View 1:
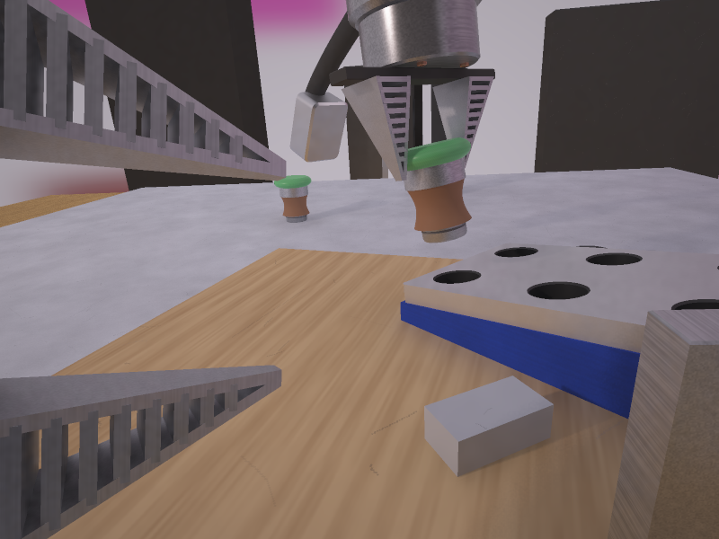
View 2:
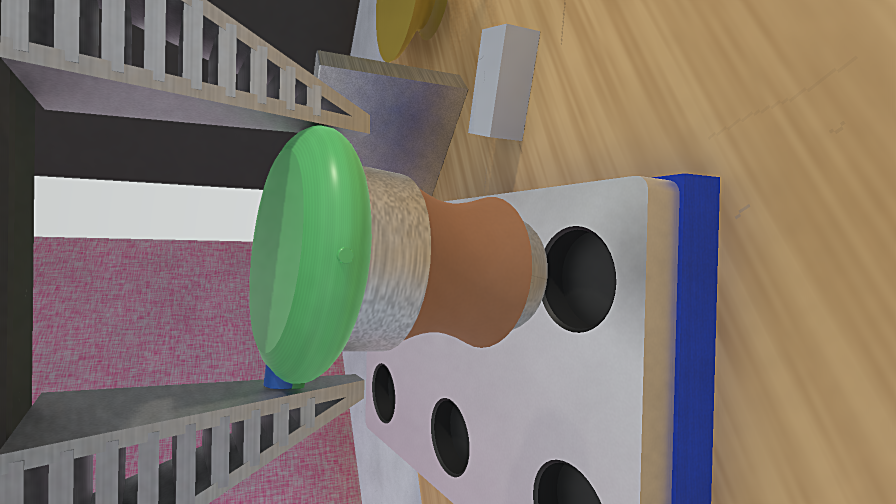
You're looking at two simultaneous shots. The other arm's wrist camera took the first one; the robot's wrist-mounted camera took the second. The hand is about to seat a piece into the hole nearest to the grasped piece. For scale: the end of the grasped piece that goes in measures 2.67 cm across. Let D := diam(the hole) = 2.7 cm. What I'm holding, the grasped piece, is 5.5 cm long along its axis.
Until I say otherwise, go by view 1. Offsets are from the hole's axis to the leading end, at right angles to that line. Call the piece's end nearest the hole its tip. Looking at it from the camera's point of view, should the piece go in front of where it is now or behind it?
front

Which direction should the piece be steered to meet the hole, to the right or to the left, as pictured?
It should be steered to the right.

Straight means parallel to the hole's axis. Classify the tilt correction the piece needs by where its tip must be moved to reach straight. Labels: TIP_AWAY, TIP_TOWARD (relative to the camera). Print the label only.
TIP_TOWARD

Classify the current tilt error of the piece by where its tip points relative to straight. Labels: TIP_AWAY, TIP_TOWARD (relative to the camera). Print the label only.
TIP_AWAY

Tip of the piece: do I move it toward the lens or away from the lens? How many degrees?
Toward the lens, 3°

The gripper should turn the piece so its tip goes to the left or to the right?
So the tip goes to the left.

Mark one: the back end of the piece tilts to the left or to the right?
left
